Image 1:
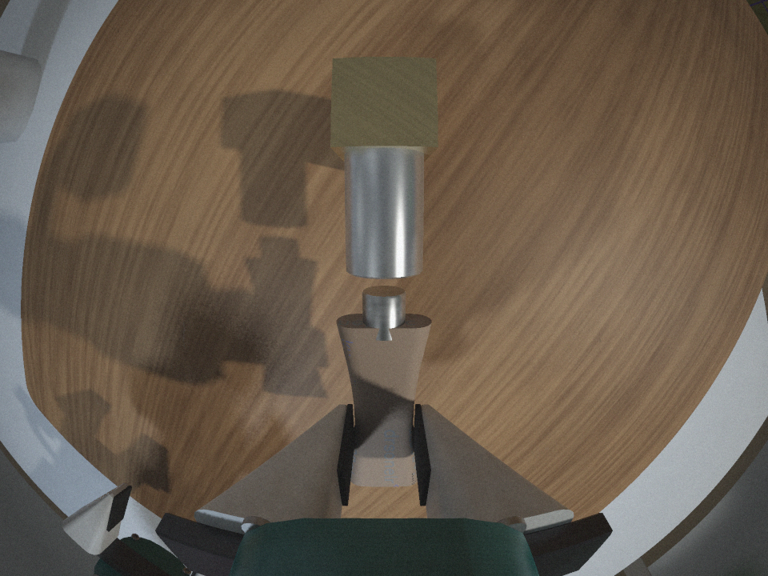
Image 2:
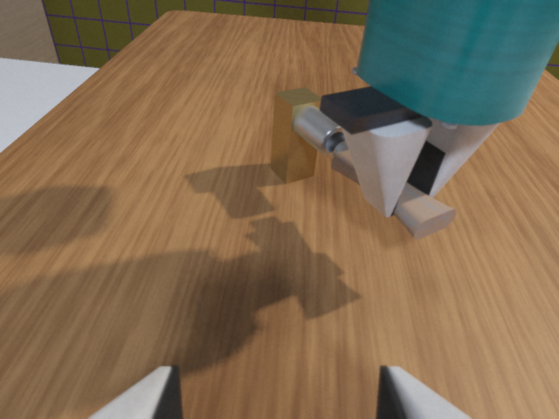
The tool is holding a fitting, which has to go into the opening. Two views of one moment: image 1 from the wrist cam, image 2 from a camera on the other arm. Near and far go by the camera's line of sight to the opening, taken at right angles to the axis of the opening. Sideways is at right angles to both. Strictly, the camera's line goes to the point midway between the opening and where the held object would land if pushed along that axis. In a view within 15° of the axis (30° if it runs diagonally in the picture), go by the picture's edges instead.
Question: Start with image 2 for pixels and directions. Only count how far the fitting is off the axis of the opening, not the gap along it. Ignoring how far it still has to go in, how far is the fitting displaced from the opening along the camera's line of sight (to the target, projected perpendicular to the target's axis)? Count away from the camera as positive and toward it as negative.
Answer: +1.1 mm
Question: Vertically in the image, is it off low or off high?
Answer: Low
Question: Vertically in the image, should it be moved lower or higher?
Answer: Higher
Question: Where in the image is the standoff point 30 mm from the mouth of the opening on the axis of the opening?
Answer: (374, 173)
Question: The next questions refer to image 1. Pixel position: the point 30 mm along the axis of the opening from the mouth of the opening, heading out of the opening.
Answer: (384, 385)
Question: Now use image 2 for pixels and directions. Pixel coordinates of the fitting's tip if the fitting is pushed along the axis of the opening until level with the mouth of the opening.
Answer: (334, 145)
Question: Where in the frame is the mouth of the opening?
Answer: (335, 142)
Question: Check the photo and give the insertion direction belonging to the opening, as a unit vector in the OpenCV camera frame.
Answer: [-0.50, -0.57, 0.65]
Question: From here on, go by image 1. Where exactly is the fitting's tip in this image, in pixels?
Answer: (384, 290)
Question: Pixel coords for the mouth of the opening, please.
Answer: (384, 270)
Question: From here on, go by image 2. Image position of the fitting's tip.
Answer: (341, 150)
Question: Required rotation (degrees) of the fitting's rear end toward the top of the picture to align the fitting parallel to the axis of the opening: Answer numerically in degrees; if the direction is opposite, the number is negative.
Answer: 0
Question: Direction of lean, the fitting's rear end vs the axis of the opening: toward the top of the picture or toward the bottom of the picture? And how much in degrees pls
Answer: 0°
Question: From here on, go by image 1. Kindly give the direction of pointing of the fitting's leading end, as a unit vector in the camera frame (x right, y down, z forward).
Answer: [0.00, -0.97, -0.26]
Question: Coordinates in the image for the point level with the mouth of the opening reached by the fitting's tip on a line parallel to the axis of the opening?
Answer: (384, 269)
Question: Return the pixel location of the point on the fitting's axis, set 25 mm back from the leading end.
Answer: (384, 382)
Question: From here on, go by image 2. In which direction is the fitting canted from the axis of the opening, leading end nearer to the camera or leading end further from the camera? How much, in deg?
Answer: 0°
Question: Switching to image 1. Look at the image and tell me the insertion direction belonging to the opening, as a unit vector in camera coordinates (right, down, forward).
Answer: [0.00, -0.97, -0.26]
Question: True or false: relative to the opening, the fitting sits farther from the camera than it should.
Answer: True
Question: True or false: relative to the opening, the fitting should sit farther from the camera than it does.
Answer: False
